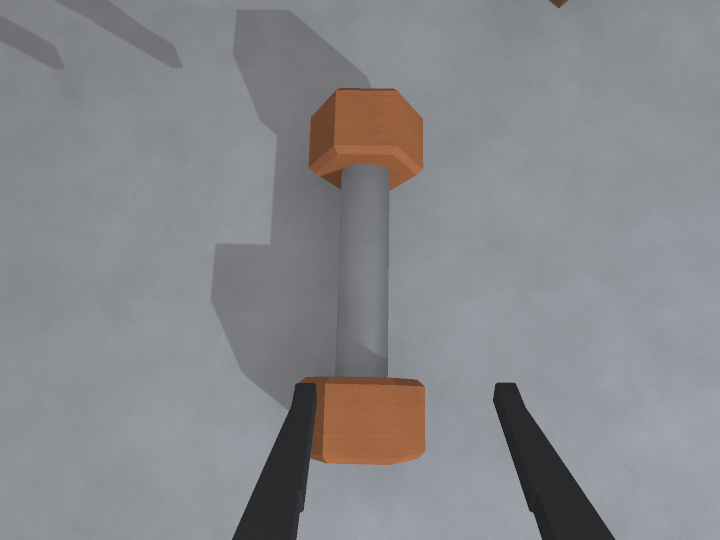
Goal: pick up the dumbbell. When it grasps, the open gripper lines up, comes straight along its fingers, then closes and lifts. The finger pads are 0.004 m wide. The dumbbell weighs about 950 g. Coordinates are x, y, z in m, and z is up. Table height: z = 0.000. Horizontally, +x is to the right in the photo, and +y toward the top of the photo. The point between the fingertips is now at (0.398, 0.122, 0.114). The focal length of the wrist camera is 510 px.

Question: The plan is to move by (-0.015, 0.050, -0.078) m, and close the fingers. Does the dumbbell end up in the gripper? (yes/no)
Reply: no
